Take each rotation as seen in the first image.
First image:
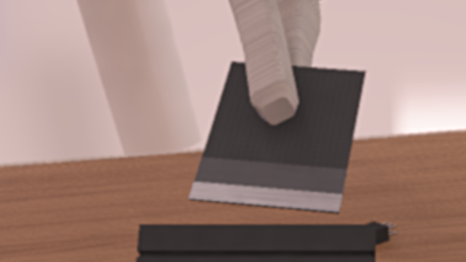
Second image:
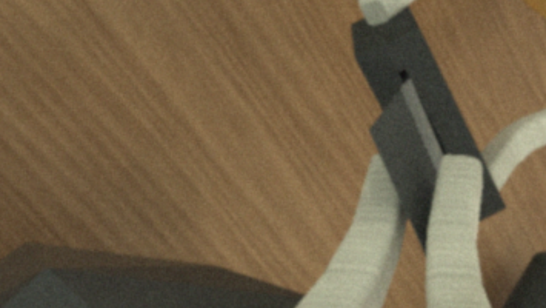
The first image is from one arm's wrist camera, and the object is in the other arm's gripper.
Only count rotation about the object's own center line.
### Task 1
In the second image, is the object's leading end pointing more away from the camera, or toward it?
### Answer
Away
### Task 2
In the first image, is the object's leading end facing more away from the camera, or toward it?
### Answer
Toward
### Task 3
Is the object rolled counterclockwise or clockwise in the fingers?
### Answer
Clockwise
